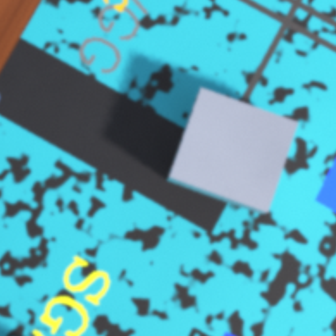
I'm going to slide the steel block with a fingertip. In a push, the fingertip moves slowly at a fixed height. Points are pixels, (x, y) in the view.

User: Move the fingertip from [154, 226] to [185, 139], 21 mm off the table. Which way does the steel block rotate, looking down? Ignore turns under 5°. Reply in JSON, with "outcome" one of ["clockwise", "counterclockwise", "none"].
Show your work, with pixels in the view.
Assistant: In the view, it goes mostly up.
The center of mass is at [231, 152].
The push's line passes left of the center of mass.
Pushing up, left of the center of mass, turns it clockwise.
Answer: {"outcome": "clockwise"}
